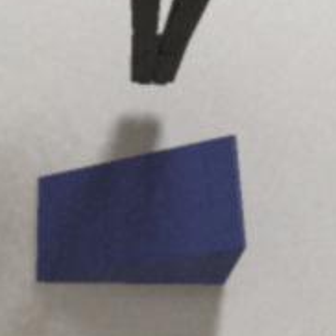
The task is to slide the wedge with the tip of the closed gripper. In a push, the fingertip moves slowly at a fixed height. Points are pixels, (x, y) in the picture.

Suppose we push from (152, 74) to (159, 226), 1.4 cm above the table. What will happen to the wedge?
It slides along with almost no turn.
